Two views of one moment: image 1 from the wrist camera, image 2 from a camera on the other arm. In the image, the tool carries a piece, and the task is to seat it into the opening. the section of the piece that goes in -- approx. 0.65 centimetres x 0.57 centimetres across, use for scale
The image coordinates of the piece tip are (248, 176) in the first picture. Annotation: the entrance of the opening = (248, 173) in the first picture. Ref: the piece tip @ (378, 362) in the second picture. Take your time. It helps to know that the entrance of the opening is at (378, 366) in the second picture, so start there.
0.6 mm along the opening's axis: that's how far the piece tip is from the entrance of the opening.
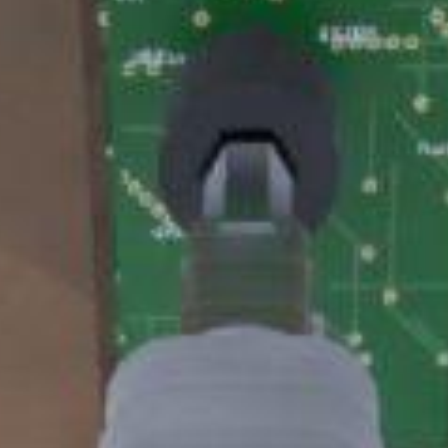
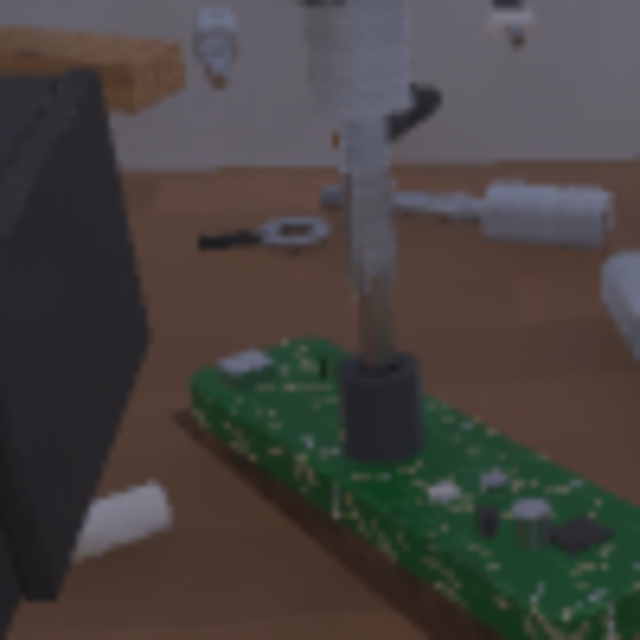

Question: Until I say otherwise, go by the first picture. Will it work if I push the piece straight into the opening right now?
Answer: Yes. It's lined up and straight, so push it straight in.
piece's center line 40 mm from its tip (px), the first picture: (242, 406)
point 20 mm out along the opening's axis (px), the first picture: (245, 272)
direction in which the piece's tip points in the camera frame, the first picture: [0.03, -0.54, 0.84]
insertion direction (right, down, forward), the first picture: [0.03, -0.54, 0.84]
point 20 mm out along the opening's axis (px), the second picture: (370, 255)
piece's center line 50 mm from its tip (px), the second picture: (359, 75)
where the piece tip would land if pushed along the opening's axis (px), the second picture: (378, 366)
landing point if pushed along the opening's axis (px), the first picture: (248, 174)
